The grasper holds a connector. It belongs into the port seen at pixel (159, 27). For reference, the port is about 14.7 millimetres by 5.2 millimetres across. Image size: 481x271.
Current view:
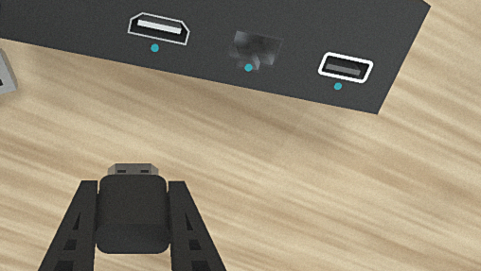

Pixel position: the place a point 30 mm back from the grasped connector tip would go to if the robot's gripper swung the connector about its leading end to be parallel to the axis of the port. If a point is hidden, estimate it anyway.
[132, 238]
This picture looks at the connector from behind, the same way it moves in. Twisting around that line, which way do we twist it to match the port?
Clockwise.
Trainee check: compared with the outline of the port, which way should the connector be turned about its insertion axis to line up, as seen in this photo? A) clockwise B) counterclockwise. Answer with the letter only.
A
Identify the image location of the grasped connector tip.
[133, 169]
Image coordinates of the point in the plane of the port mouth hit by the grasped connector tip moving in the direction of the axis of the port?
[133, 152]
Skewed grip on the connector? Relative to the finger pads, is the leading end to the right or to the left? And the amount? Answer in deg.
0°
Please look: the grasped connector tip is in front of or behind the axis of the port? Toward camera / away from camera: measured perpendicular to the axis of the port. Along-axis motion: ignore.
behind
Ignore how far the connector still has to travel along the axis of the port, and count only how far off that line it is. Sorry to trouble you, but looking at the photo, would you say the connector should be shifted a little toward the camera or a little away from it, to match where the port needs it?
toward
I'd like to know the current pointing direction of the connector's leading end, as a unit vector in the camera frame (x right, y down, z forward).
[-0.02, -0.56, 0.83]
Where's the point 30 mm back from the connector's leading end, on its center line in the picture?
[132, 238]
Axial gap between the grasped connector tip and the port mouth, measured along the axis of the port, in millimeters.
9.3 mm
